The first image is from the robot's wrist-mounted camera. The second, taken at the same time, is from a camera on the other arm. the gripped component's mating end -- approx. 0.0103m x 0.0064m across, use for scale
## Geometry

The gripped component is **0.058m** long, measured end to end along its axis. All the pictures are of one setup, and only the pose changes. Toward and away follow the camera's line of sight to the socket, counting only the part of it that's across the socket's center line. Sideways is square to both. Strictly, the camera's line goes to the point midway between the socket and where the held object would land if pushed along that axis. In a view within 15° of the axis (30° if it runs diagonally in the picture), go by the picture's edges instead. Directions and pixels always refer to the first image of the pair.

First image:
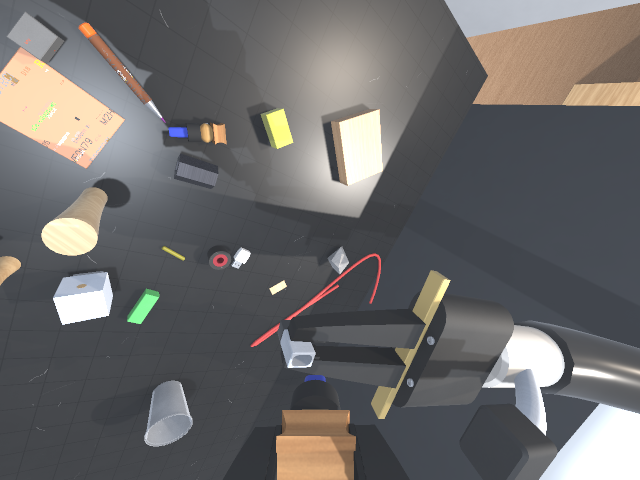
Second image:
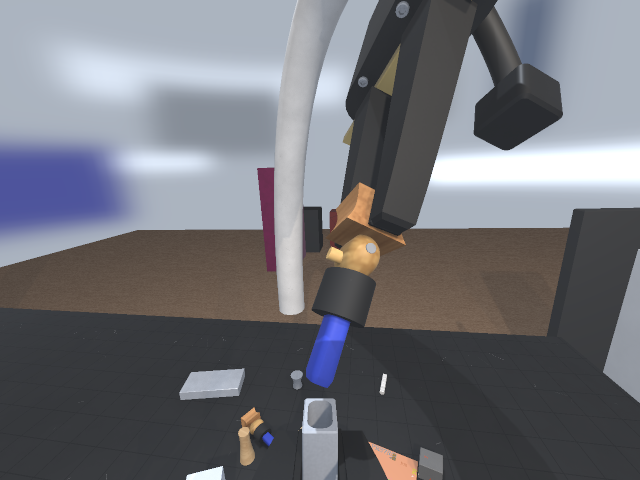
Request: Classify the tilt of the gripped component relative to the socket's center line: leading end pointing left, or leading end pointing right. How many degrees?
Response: Right, 10°

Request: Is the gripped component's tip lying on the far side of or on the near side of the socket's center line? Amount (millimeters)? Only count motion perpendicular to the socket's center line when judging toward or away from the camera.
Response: Far side, 2.8 mm

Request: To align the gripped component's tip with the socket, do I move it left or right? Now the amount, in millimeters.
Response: Left, 2.7 mm
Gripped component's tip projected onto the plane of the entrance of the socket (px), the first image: (307, 361)

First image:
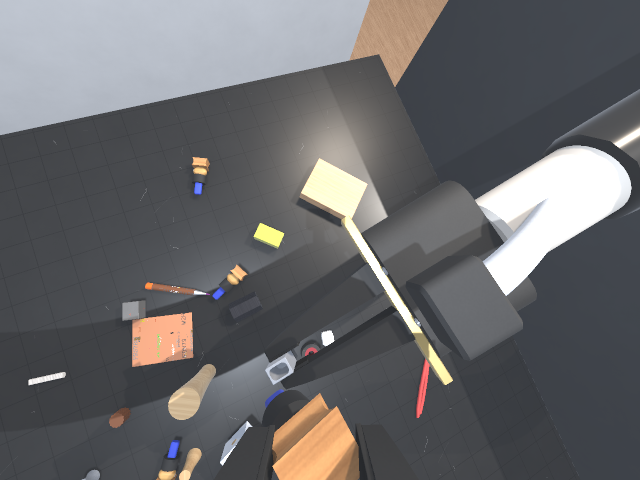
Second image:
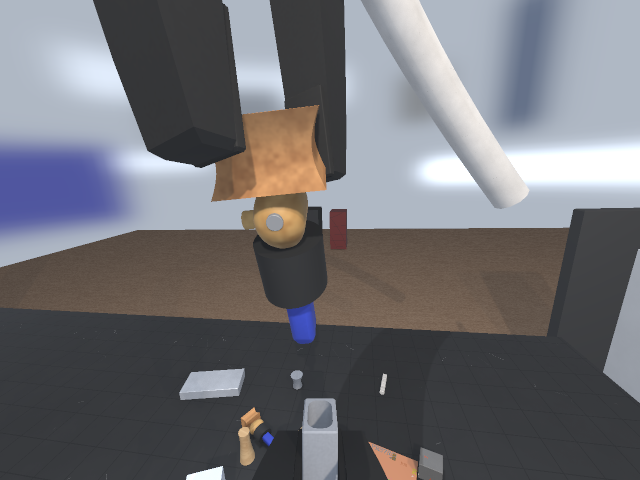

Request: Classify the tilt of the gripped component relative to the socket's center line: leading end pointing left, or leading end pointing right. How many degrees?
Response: Left, 19°

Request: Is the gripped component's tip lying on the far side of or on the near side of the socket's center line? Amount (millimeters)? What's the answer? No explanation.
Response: Far side, 2.7 mm

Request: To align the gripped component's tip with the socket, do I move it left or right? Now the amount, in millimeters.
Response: Left, 3.2 mm
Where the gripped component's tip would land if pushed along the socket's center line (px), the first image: (282, 378)

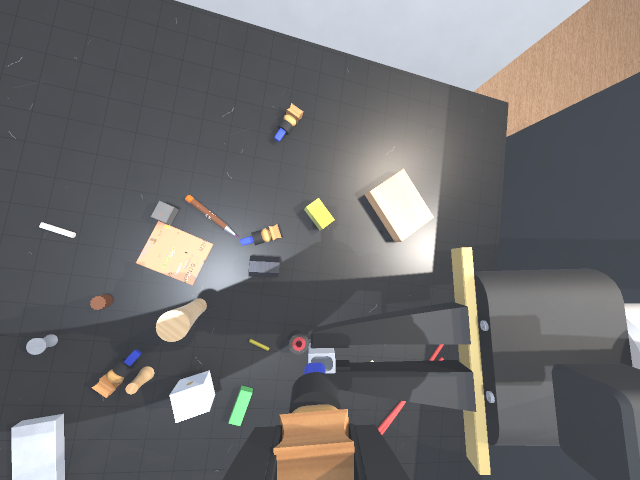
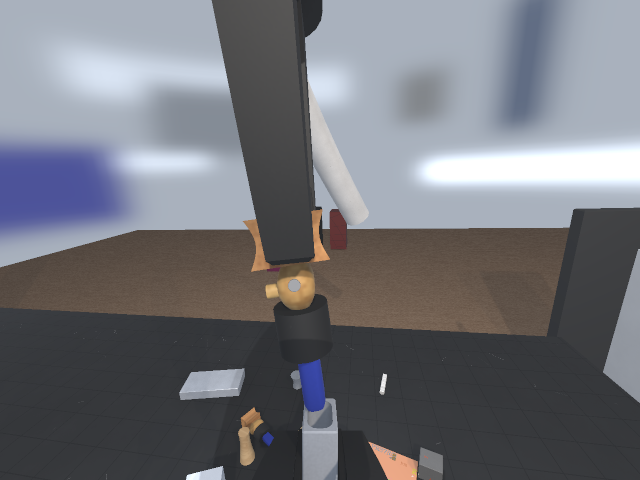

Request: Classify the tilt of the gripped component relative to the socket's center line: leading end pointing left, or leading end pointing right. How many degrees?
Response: 0°

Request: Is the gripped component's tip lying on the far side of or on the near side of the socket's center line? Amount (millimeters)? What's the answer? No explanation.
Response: Far side, 1.3 mm

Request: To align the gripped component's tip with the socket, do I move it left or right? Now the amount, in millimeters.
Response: Right, 3.6 mm
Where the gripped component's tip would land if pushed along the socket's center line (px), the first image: (314, 366)

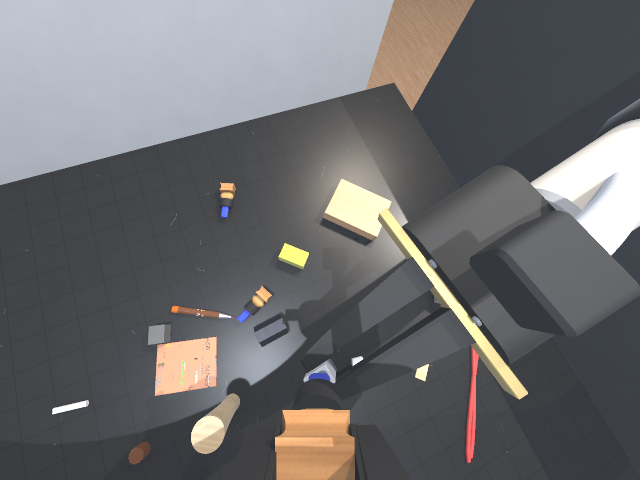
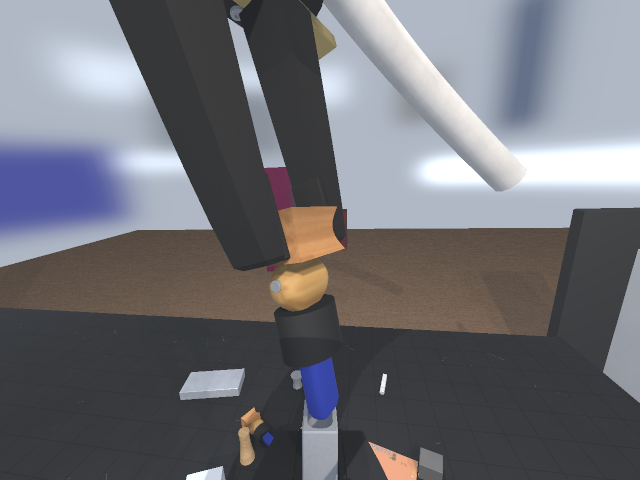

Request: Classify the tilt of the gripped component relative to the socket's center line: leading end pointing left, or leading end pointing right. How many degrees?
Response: Left, 7°

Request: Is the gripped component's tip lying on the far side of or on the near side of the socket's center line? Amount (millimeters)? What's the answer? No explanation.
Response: Near side, 1.8 mm
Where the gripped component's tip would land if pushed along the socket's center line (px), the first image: (319, 377)
